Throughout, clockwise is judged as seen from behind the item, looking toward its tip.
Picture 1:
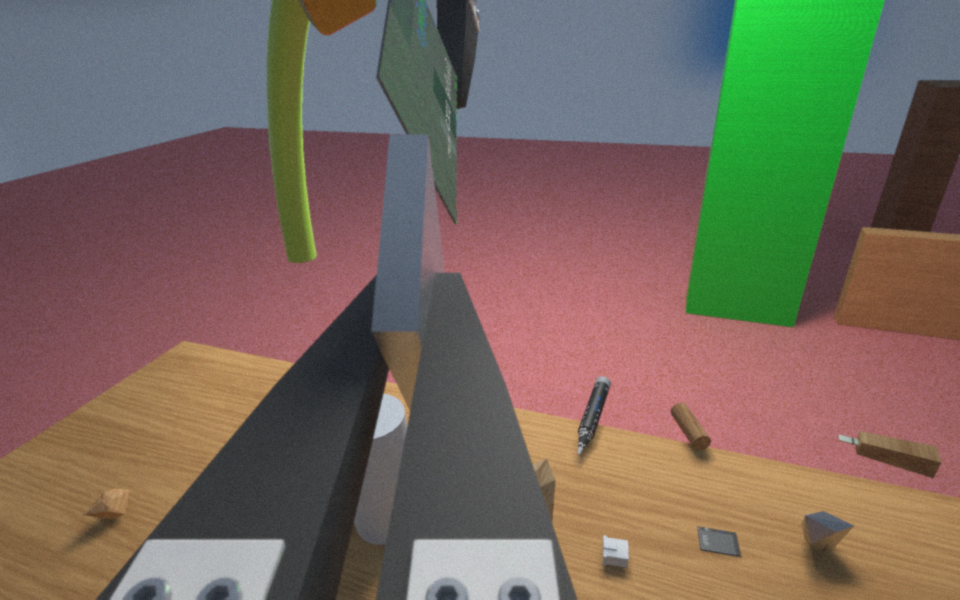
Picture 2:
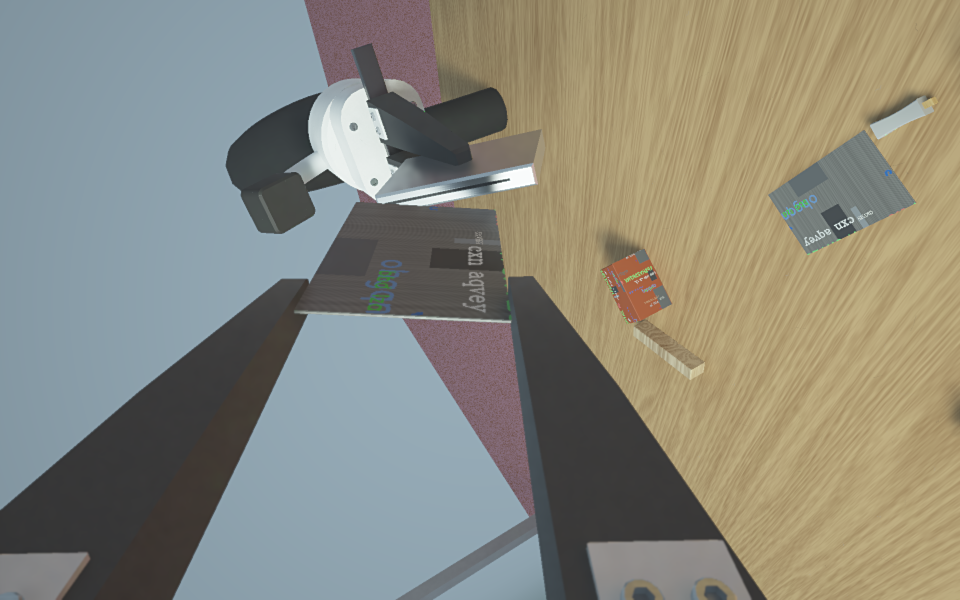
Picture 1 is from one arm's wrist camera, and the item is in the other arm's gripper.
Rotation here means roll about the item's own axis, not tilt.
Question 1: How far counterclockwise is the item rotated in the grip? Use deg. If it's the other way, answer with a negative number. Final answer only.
-4
